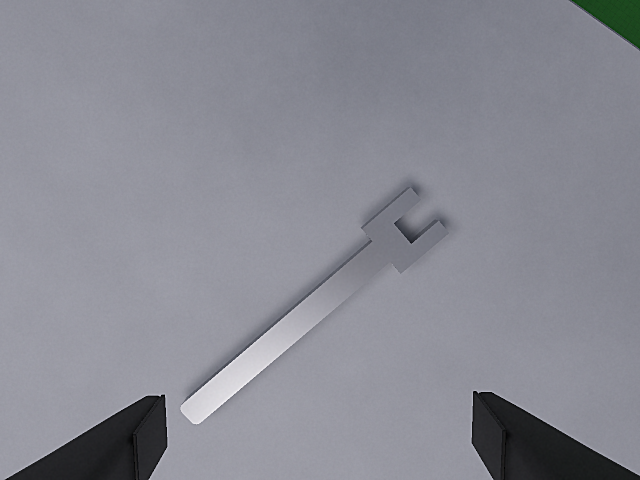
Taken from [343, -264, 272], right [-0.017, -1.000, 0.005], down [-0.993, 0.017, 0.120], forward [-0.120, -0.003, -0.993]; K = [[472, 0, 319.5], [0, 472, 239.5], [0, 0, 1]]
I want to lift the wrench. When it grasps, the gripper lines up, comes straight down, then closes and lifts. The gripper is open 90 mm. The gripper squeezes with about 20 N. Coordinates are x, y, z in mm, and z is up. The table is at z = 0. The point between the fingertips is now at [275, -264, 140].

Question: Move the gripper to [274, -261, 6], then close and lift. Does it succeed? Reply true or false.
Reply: true
